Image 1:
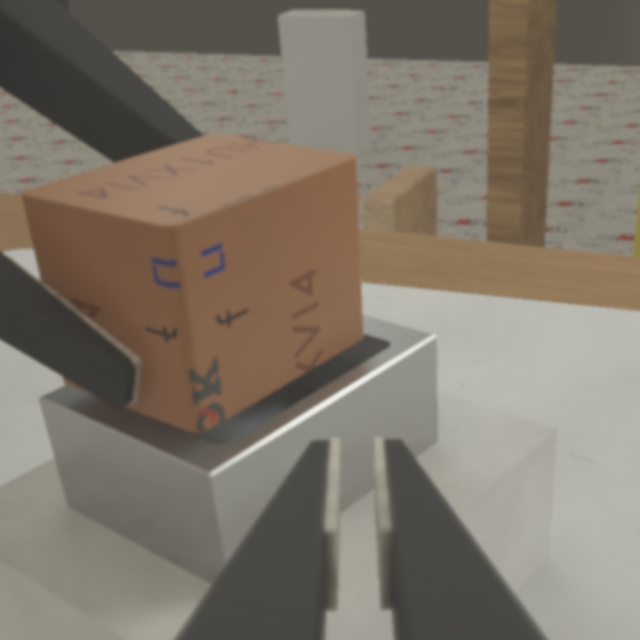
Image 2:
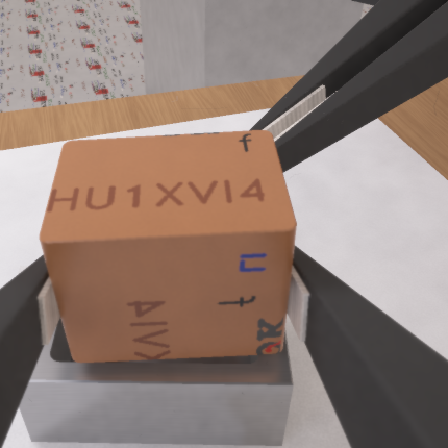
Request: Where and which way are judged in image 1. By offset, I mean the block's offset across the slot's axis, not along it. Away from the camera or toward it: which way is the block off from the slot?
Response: toward

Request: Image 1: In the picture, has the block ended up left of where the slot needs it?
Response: Yes

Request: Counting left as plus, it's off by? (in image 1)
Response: 6 mm

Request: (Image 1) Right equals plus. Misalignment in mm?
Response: -6 mm

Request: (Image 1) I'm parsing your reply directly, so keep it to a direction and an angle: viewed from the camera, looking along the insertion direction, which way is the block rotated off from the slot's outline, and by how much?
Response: counterclockwise 3°

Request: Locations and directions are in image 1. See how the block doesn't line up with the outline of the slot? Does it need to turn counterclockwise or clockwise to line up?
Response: clockwise

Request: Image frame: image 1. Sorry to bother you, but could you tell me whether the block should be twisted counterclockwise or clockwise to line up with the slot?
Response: Clockwise
